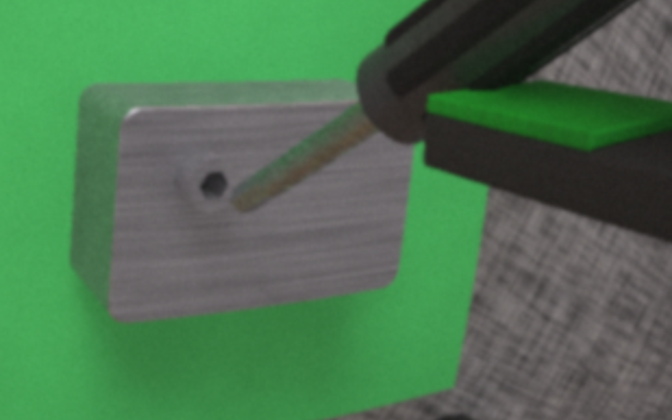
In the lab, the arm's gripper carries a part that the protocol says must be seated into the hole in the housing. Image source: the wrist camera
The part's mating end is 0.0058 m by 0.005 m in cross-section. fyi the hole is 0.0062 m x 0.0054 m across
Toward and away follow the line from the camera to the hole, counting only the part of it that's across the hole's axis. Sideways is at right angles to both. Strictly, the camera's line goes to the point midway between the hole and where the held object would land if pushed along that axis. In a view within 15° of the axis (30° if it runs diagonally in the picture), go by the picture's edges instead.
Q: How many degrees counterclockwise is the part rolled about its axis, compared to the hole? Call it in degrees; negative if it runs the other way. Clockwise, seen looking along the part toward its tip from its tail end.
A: 3
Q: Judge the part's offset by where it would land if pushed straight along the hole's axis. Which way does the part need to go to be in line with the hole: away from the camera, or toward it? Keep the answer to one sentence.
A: It needs to go toward the camera.
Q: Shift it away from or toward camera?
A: Toward
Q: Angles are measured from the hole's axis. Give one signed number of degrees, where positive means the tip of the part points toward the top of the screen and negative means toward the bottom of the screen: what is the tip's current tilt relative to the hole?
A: -34
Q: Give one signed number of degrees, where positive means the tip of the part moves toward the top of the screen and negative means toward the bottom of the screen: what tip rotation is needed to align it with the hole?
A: 34
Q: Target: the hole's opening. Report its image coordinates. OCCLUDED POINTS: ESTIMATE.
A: (214, 185)
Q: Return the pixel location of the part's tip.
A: (241, 200)
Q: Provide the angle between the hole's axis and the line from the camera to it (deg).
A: 31 degrees
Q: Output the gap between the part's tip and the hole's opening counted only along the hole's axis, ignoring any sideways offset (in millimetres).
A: 8.9 mm
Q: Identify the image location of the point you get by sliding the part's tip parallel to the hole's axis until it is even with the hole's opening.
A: (220, 187)
